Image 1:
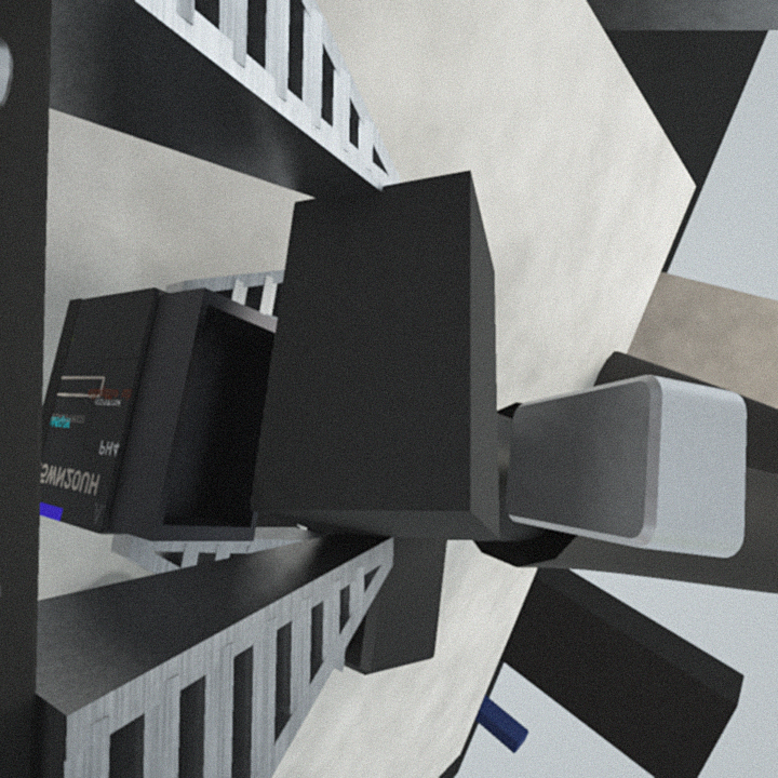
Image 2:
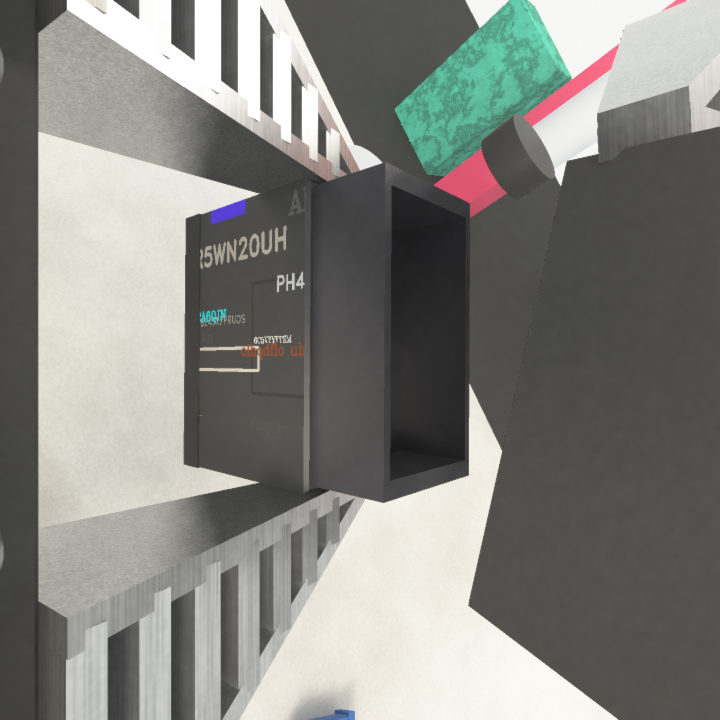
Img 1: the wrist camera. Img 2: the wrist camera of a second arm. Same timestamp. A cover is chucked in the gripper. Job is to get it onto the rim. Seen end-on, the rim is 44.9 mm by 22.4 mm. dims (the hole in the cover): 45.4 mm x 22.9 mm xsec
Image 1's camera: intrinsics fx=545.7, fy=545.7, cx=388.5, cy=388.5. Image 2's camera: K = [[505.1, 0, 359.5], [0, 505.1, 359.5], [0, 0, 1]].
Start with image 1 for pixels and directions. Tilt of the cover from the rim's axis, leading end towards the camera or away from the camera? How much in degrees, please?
towards, 17°

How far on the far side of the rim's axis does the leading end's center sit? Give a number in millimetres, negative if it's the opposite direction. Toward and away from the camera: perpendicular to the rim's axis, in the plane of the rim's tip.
-0.6

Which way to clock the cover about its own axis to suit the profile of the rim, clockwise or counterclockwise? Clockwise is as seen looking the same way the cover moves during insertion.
counterclockwise

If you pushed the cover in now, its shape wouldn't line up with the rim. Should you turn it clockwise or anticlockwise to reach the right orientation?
Turn it anticlockwise.
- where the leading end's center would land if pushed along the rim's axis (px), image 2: (439, 392)
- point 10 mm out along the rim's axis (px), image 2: (494, 333)
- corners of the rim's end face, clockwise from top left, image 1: (204, 287), (291, 326), (253, 541), (151, 541)
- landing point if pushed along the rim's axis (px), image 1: (229, 374)

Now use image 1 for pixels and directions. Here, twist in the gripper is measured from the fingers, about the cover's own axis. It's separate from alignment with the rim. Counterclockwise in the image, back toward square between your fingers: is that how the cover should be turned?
Yes

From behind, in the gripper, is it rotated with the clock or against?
with
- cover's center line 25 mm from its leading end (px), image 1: (460, 362)
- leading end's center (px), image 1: (312, 374)
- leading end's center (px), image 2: (586, 399)
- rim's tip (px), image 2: (431, 335)
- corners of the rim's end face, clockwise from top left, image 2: (385, 161), (470, 203), (469, 475), (383, 503)
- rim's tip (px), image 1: (230, 420)

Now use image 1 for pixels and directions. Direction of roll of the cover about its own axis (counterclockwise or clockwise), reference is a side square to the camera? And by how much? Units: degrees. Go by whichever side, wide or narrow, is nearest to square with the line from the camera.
clockwise, 25°

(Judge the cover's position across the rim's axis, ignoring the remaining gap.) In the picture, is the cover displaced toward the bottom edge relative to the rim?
No

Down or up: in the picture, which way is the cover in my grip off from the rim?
up
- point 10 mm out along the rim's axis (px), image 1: (266, 423)
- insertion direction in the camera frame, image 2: [-0.75, 0.00, 0.66]
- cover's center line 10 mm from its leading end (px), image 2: (670, 418)
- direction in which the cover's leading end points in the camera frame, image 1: [-0.95, 0.06, 0.30]

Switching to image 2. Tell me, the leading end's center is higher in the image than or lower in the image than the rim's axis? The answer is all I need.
lower

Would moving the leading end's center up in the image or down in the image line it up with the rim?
up
